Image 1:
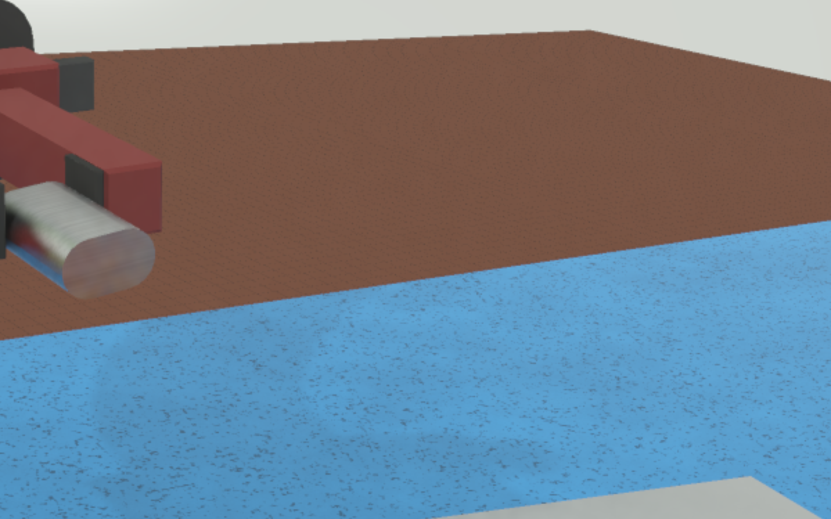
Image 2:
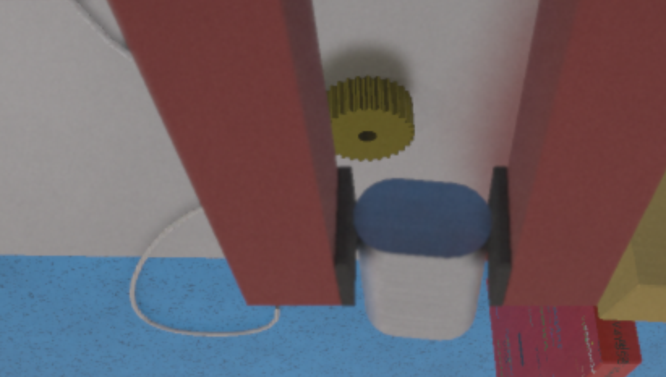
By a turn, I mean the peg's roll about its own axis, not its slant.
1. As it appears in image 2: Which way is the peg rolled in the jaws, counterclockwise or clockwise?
clockwise
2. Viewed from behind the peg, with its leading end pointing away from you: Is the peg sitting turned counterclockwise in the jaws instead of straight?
no
